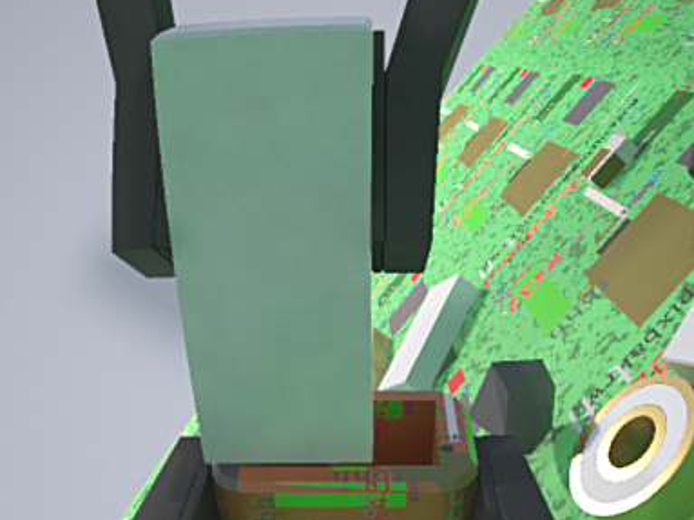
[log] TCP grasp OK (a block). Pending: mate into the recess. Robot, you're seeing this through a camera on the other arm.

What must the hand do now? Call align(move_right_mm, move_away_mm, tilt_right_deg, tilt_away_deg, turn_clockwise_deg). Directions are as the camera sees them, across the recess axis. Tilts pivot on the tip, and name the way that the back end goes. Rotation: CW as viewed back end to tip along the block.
align(9.8, 2.3, 0, 0, 0)
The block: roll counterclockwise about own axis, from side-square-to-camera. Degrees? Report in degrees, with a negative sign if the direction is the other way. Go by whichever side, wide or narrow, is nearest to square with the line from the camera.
-8.2
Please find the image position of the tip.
(291, 441)
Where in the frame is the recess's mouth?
(343, 431)
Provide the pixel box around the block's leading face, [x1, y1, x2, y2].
[210, 420, 368, 463]
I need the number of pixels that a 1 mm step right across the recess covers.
5.3
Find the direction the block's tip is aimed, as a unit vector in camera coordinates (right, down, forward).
[-0.02, 0.80, 0.60]
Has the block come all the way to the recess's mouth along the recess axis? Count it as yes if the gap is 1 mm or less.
yes
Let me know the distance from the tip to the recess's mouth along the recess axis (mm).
0.1
